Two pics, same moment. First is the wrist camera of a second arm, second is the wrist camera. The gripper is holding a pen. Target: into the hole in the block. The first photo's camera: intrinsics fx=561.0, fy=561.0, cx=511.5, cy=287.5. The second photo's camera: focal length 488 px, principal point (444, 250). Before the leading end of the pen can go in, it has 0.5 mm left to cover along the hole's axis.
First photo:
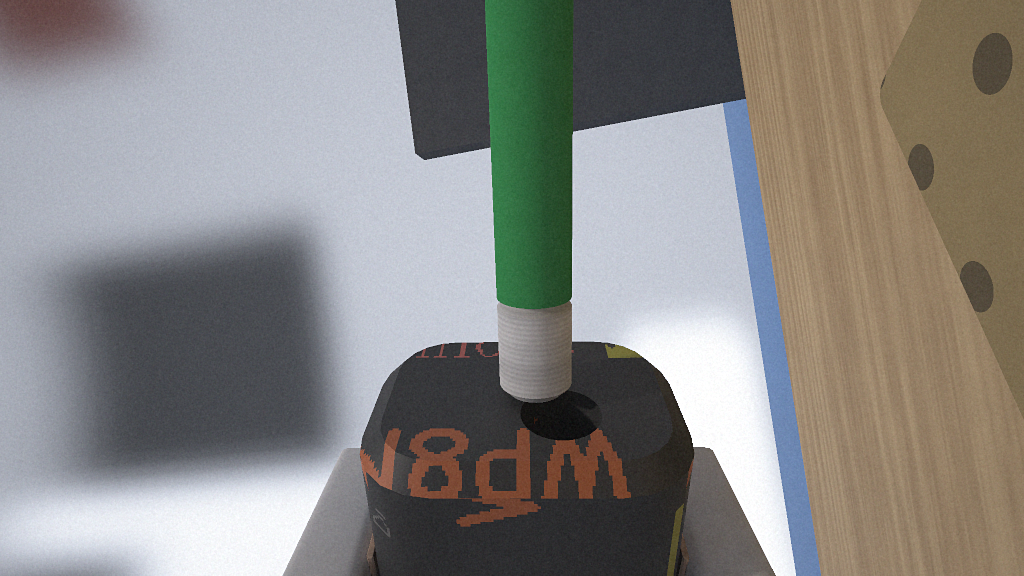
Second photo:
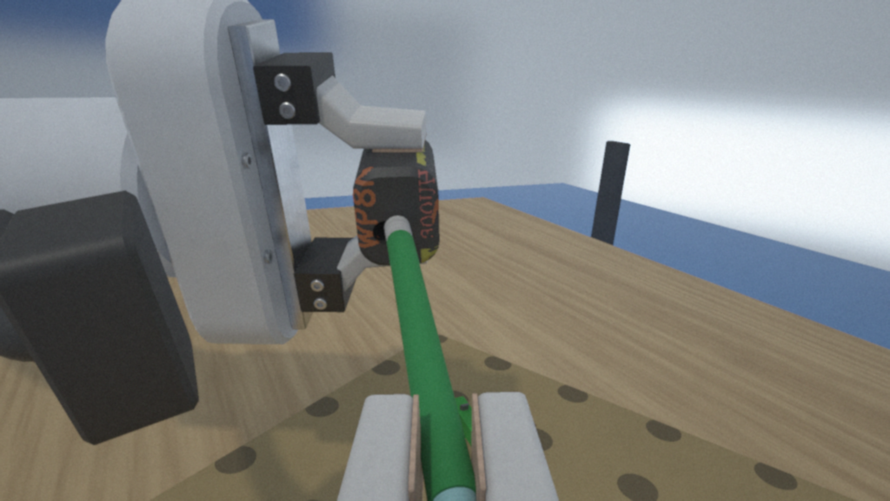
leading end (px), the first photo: (535, 389)
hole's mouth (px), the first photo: (560, 413)
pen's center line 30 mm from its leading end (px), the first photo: (530, 93)
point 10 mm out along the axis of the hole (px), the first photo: (562, 327)
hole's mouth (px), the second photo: (385, 232)
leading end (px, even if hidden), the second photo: (396, 225)
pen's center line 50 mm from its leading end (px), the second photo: (417, 323)
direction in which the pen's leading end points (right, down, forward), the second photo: [-0.17, -0.47, 0.87]
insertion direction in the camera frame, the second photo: [-0.06, -0.49, 0.87]
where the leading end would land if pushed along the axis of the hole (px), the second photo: (396, 225)
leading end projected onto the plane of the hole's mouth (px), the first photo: (535, 393)
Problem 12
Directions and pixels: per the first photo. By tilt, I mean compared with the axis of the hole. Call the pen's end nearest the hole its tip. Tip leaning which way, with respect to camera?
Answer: Toward the camera.
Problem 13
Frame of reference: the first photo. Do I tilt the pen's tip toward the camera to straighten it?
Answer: No.
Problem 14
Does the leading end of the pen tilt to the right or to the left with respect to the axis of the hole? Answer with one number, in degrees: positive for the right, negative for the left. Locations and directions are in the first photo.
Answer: 1.1
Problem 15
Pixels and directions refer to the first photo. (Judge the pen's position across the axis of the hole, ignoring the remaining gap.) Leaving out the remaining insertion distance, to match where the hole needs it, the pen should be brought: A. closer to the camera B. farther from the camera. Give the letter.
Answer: A
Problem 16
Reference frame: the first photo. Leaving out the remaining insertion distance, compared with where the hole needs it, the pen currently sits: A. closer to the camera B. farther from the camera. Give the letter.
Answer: B
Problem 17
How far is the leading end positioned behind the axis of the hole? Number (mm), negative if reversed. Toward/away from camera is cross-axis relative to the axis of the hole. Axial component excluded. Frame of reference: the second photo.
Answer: -3
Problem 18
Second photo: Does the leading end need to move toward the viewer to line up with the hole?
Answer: no
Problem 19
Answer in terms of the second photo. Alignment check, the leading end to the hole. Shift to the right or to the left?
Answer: left
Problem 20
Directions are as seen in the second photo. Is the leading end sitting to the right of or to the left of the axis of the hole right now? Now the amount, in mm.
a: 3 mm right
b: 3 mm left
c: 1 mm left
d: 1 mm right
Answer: a
